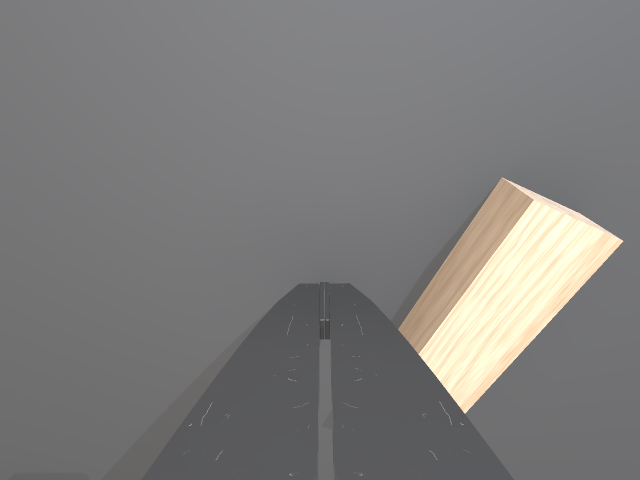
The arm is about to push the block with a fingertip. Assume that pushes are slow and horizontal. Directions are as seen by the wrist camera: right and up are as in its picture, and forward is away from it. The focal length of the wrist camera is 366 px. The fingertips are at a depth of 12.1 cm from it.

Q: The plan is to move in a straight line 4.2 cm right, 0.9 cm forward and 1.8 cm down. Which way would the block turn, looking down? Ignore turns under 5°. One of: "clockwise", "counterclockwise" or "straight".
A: counterclockwise
